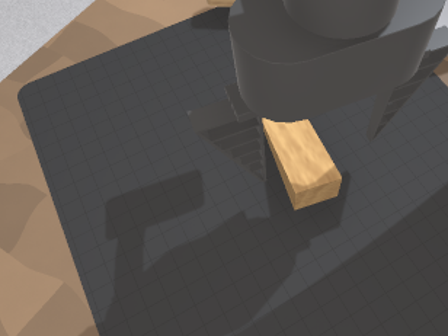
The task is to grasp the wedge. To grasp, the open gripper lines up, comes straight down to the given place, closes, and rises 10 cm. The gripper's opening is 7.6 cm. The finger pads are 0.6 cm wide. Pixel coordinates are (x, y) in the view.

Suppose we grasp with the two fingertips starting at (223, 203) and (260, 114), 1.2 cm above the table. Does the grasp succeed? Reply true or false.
false
